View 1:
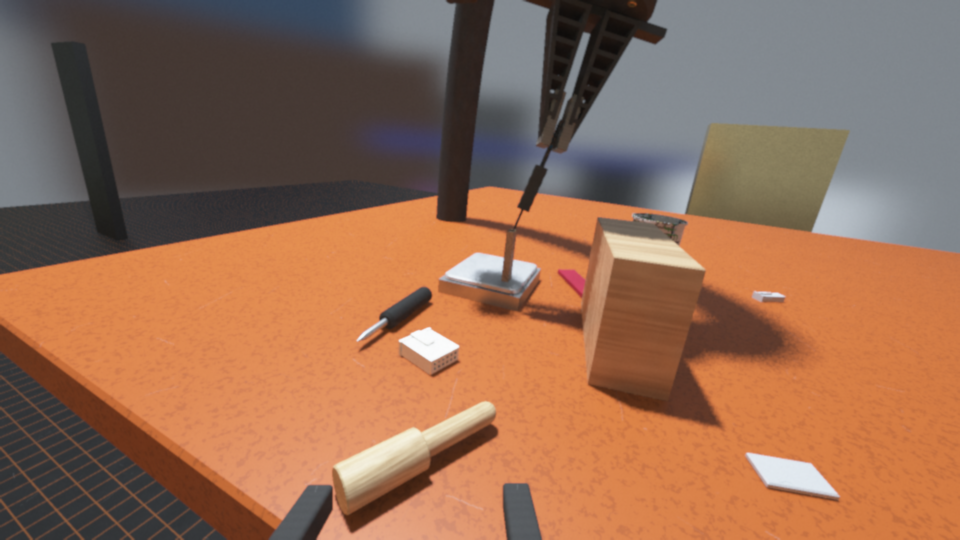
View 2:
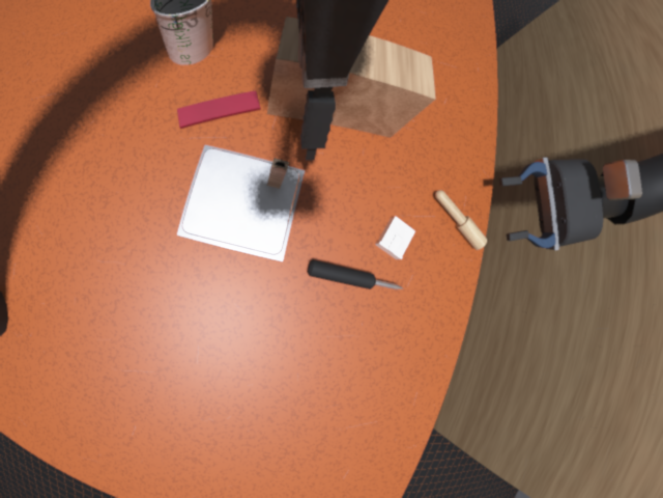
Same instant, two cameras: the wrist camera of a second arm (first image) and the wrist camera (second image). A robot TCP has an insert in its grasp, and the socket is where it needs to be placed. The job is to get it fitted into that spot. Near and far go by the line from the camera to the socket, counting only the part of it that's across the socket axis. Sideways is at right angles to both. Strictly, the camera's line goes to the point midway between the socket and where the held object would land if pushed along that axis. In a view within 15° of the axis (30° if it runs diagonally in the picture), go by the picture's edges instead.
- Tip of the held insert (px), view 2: (309, 159)
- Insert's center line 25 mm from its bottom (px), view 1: (528, 195)
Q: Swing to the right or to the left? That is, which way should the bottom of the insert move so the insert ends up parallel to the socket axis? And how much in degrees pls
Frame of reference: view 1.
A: Right, 17 degrees
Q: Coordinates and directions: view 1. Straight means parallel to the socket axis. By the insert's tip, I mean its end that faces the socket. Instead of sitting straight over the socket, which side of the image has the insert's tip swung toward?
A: Left
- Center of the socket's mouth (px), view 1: (511, 230)
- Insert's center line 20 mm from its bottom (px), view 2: (314, 135)
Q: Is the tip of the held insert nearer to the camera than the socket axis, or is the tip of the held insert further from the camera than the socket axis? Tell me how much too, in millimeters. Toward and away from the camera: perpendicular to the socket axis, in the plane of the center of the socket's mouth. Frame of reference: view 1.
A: Nearer, 16.0 mm
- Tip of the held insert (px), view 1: (514, 228)
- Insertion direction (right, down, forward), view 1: [-0.08, 0.95, 0.30]
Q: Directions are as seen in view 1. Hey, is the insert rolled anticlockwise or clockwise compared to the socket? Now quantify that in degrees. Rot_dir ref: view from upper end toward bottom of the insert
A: Unclear from this view: probably between 3 degrees clockwise and 26 degrees anticlockwise. A closer look or another angle would help.
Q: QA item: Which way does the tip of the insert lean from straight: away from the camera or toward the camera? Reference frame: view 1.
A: The tip leans 5° toward the camera.
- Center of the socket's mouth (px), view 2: (280, 164)
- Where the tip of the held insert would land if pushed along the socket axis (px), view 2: (308, 162)
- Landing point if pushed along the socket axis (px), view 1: (513, 235)
